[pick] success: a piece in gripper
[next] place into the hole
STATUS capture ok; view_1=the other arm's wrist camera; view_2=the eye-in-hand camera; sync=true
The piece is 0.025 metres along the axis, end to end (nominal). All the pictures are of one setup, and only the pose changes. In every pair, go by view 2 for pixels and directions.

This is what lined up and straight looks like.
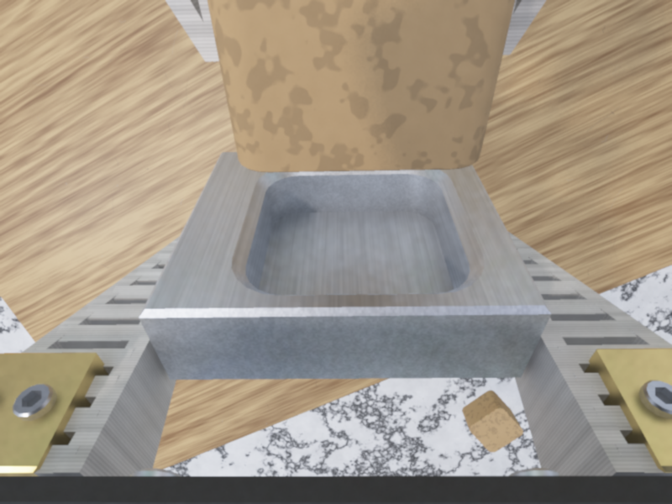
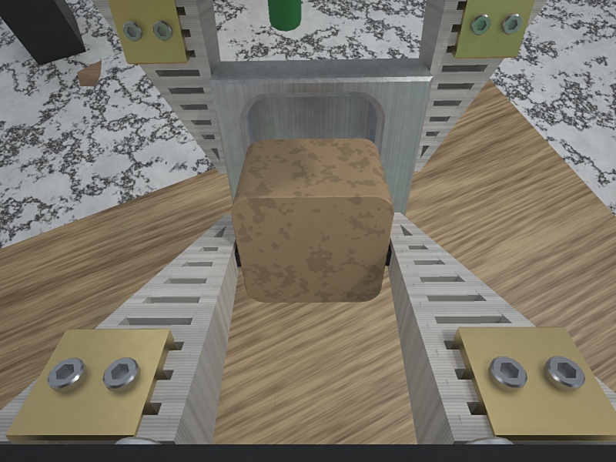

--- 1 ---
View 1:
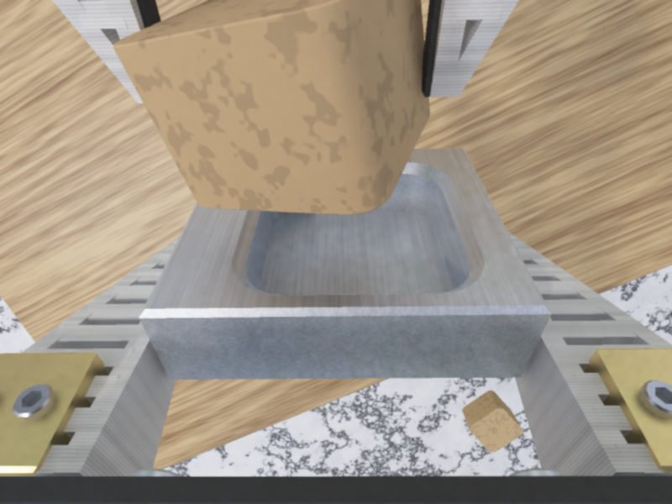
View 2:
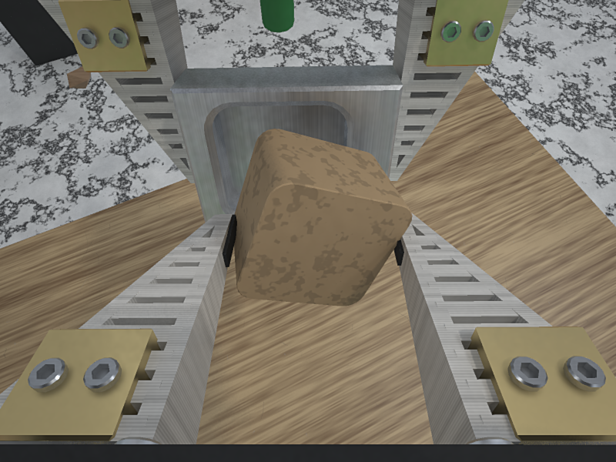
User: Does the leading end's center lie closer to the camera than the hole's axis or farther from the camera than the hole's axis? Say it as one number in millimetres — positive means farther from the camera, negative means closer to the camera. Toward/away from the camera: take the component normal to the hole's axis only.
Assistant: -0.7
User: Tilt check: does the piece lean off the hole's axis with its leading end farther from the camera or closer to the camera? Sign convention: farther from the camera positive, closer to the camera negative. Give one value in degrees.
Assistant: 2
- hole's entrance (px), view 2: (282, 170)
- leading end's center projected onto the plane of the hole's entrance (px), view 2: (303, 170)
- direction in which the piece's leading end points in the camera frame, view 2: [-0.20, -0.64, 0.75]

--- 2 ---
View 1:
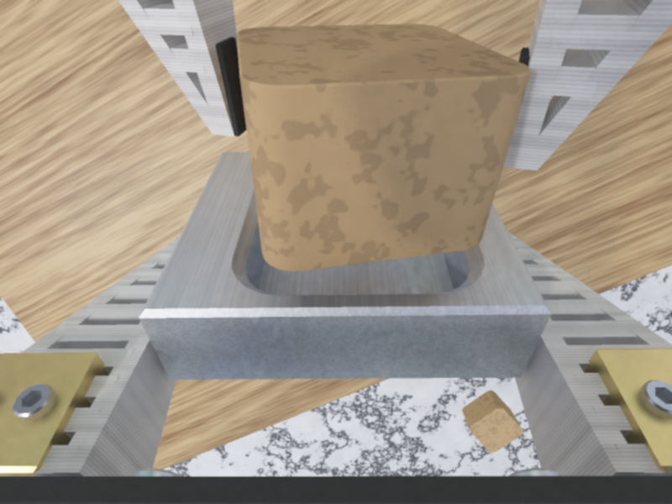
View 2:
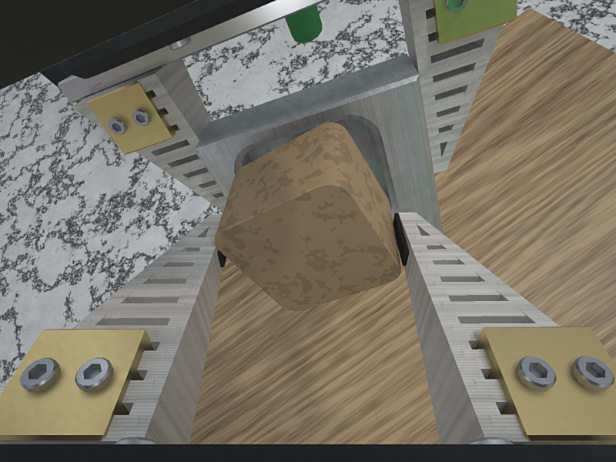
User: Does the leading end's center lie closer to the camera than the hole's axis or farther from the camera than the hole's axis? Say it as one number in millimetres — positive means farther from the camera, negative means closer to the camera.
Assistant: -4.9
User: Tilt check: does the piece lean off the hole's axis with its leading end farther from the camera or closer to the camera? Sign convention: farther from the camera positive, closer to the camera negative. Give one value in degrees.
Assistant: -2
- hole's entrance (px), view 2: (319, 193)
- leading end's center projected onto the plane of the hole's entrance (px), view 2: (314, 180)
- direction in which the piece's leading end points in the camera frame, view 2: [0.05, -0.69, 0.72]
